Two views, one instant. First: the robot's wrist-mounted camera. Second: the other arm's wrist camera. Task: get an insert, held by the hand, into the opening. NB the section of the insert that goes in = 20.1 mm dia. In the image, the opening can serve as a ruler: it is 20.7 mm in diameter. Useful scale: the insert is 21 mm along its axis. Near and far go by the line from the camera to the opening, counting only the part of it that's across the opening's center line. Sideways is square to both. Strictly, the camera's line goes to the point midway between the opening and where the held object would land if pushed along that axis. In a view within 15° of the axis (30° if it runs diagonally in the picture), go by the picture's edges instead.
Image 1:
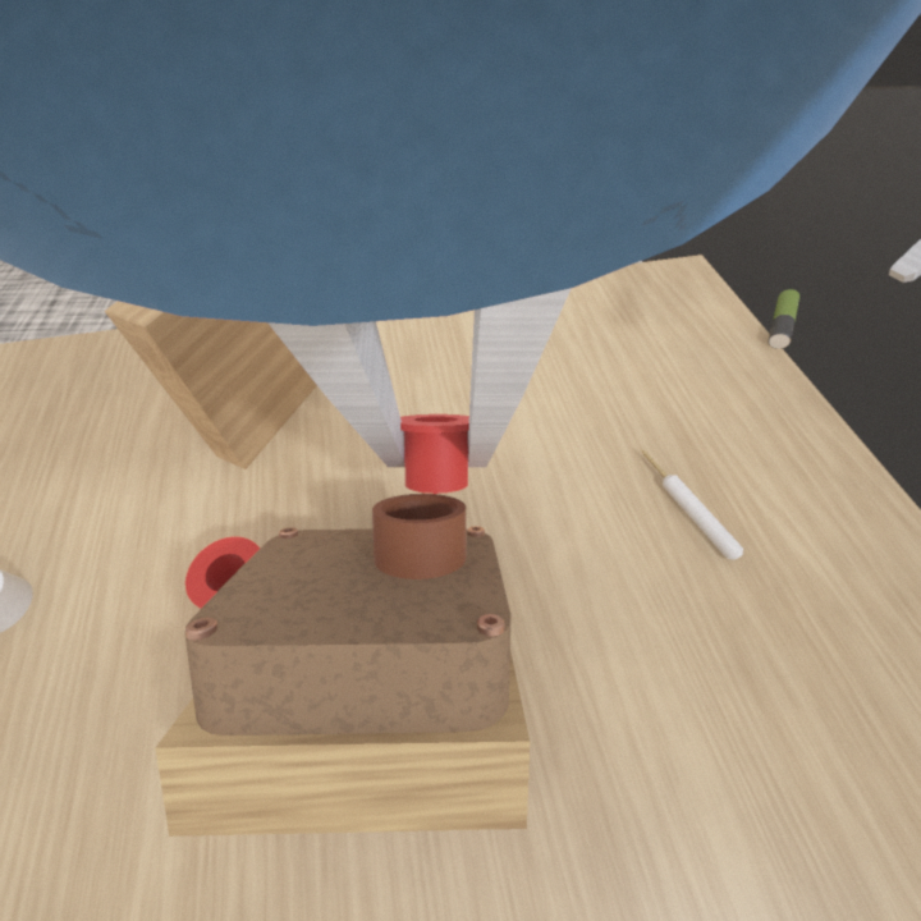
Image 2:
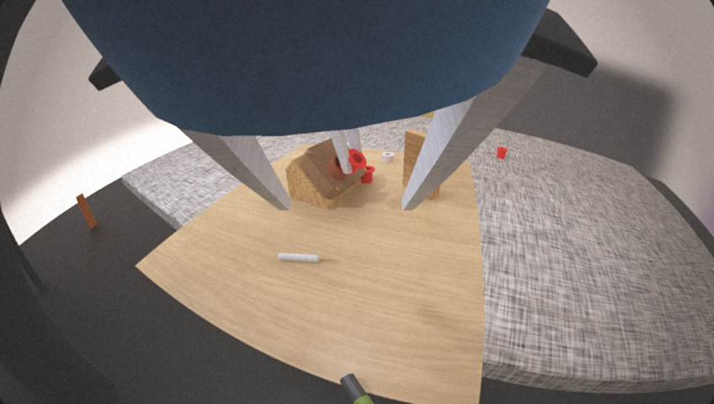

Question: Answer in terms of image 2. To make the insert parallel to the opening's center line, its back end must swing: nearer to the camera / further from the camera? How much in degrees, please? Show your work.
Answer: If it were straight, the insert would be seen about 50° from end-on
It's seen about 50° from end-on
Its back end leans 50 - 50 = 0°
Answer: 0 degrees
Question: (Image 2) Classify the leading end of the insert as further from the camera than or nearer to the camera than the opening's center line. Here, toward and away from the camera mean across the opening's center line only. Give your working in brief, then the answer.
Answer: Image 2: leading end at (347,167), opening at (343,163)
Image 1: leading end at (436,484), opening at (419,506)
Let g be the gap along the axis, d the offset away from image 2's camera, and s the offset downward in image 2
s ≈ 6.7 mm
In image 2 it looks -0.1 mm out along the axis: 0.77 g + 0.64 d - 0.01 s = -0.1
In image 1 it looks 5.6 mm across the axis (right is positive): -1.0 d - 0.07 s = 5.6
Solving: g = 5.0 mm, d = -6.1 mm
Answer: nearer
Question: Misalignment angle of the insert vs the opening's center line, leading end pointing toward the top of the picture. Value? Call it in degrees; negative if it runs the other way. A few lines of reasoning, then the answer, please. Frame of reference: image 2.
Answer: Leading end at (347,167)
20 mm back along its center line: (356,158)
If it were straight, that would be at (356,158)
The difference has a component of 0.0 px toward the top of the picture
At about 0.86 px/mm, that's 0.0 / 0.86 = 0.0 mm
Its back end leans asin(0.0 / 20) = 0° that way
Answer: 0
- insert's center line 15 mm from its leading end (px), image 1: (436,437)
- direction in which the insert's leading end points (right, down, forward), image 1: [0.00, 0.98, 0.20]
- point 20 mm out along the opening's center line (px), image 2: (352,154)
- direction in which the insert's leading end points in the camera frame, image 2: [-0.58, 0.44, 0.68]
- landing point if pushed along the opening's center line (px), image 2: (344,169)
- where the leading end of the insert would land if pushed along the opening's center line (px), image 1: (436,499)
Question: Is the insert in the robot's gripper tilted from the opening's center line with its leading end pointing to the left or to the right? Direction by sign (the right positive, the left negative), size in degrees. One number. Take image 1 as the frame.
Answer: 0
